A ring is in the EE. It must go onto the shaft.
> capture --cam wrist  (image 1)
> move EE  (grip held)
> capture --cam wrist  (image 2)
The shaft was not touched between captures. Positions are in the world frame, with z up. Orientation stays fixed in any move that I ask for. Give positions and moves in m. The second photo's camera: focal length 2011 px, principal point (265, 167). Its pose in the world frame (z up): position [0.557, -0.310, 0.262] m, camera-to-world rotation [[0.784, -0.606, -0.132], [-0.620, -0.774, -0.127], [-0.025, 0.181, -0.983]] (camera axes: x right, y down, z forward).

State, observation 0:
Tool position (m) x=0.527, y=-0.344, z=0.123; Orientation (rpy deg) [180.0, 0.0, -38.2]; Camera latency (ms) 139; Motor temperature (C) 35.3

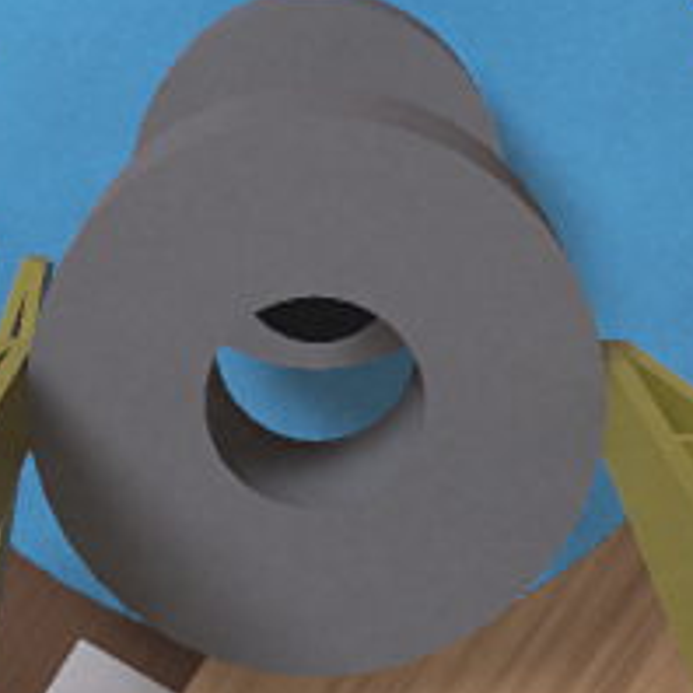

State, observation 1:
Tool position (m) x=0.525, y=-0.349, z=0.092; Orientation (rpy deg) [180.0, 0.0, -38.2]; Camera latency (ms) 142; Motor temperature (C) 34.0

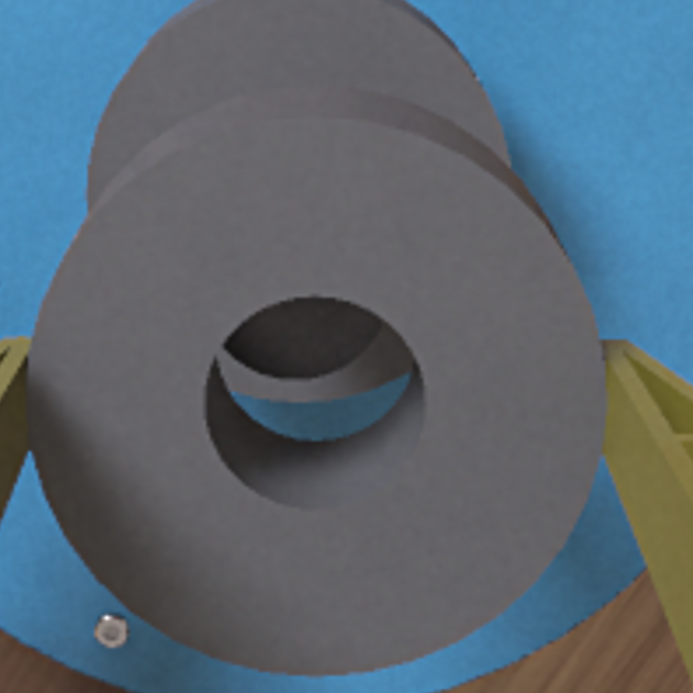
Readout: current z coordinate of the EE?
0.092
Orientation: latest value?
[180.0, 0.0, -38.2]
